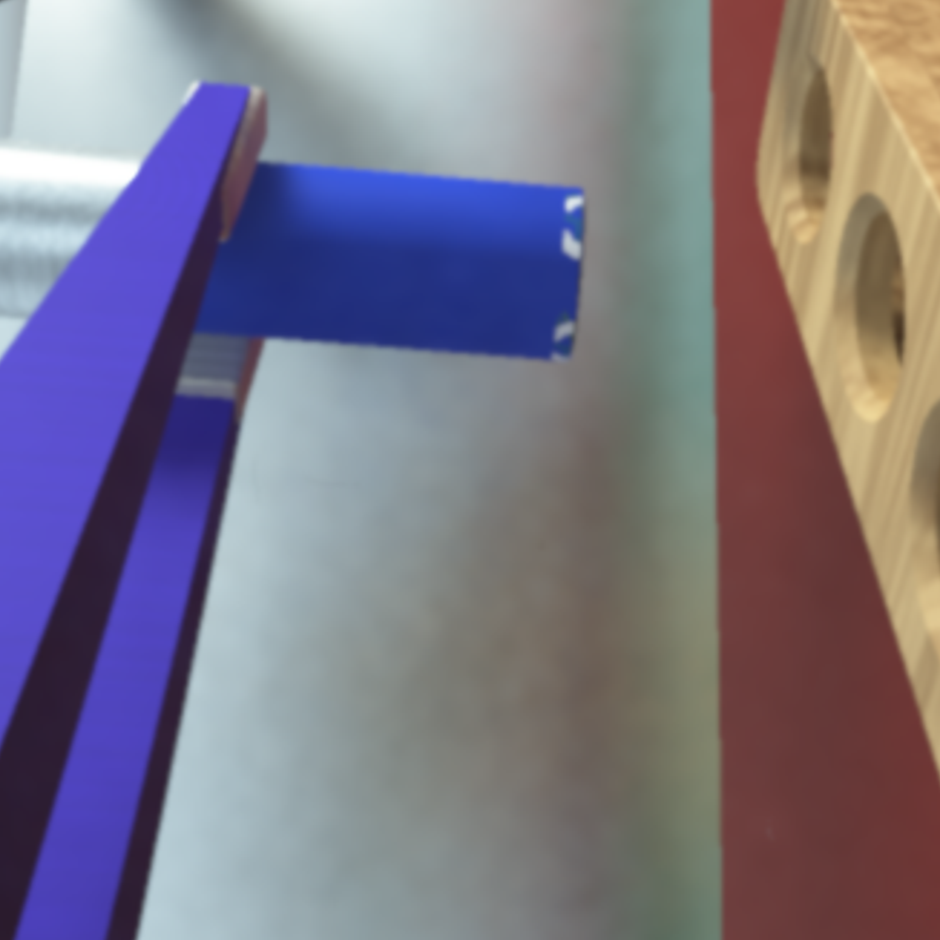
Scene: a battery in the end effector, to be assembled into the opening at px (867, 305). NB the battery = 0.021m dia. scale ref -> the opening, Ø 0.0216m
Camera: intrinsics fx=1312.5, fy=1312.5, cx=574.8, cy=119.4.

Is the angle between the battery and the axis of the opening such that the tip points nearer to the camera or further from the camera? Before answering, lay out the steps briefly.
If it were straight, the battery would be seen about 84° from end-on
It's seen about 87° from end-on
Its tail end leans 87 - 84 = 3° further from the camera, so its tip points nearer to the camera
So: nearer
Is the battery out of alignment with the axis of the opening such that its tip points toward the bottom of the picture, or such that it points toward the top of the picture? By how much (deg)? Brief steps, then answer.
Tip at (577, 274)
50 mm back along its center line: (160, 240)
If it were straight, that would be at (153, 263)
The difference has a component of 22.9 px toward the top of the picture
At about 8.5 px/mm, that's 22.9 / 8.5 = 2.7 mm
Its tail end leans asin(2.7 / 50) = 3° that way, so its tip points toward the bottom of the picture
So: down, 3°
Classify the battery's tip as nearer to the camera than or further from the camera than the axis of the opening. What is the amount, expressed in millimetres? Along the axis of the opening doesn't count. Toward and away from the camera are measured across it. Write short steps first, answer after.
Tip at (577, 274), opening at (867, 305)
Gap along the axis ≈ 31.7 mm
Pushed straight in, it lands at (832, 281)
Its miss has a component of 34.2 px further from the camera
Scale that way ≈ 2.57 px/mm
Offset = 34.2 / 2.57 = 13.3 mm
So: further, 13.3 mm
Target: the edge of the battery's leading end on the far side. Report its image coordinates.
(572, 275)
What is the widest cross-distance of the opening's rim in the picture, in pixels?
192 px
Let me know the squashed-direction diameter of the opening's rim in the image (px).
60 px
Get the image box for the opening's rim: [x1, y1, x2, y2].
[838, 210, 899, 402]
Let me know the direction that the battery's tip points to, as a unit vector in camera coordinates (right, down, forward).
[1.00, 0.09, 0.04]
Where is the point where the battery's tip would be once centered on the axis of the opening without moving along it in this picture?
(588, 298)
